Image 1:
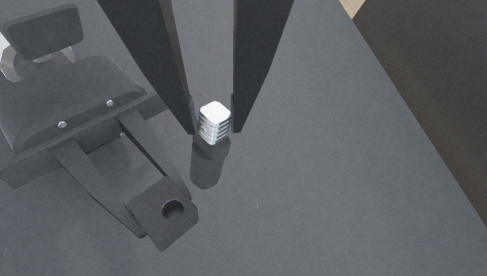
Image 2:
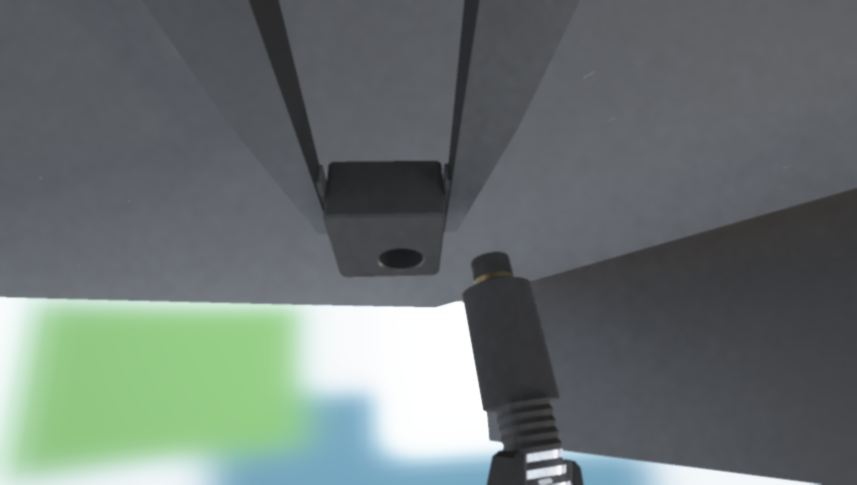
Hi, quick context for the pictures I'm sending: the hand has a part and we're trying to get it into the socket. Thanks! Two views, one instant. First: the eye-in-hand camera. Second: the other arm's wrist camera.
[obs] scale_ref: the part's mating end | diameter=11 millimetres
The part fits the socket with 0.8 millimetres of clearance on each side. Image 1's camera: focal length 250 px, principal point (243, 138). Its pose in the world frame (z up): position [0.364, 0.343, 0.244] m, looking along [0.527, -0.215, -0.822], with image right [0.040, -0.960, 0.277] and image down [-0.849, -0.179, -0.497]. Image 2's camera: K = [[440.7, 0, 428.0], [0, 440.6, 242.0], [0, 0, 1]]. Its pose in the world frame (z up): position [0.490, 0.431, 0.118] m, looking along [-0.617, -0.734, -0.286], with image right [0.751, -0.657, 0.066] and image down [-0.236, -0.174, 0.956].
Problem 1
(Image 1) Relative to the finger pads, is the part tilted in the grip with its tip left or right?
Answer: left
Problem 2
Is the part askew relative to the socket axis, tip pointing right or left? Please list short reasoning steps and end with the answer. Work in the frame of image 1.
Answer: Tip at (203, 182)
50 mm back along its center line: (212, 132)
If it were straight, that would be at (200, 132)
The difference has a component of 11.8 px right
At about 1.99 px/mm, that's 11.8 / 1.99 = 5.9 mm
Its back end leans asin(5.9 / 50) = 7° that way, so its tip points left
=> left
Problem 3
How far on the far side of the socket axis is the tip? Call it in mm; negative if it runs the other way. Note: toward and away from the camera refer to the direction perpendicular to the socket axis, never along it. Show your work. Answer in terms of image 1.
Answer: Image 1: tip at (203, 182), socket at (172, 209)
Image 2: tip at (489, 259), socket at (401, 260)
Let g be the gap along the axis, d the offset away from image 1's camera, and s the offset to the right in image 1
s ≈ 21.2 mm
In image 1 it looks 9.4 mm out along the axis: 0.43 g + 0.89 d - 0.14 s = 9.4
In image 2 it looks 0.2 mm out along the axis: 0.88 g - 0.42 d + 0.22 s = 0.2
Solving: g = 1.3 mm, d = 13.3 mm
=> 13.3
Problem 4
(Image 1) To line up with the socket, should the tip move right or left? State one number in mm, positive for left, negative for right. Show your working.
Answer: Tip at (203, 182), socket at (172, 209)
Gap along the axis ≈ 1.1 mm
Pushed straight in, it lands at (203, 183)
Its miss has a component of 34.7 px right
Scale that way ≈ 1.63 px/mm
Offset = 34.7 / 1.63 = 21.3 mm
=> 21.3
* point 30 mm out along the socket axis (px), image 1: (165, 184)
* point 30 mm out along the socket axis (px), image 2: (402, 366)
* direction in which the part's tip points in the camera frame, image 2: [-0.14, -0.89, 0.44]
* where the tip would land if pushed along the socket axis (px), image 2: (489, 256)
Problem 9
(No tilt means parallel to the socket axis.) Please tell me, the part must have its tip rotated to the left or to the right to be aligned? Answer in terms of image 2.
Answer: To the right.
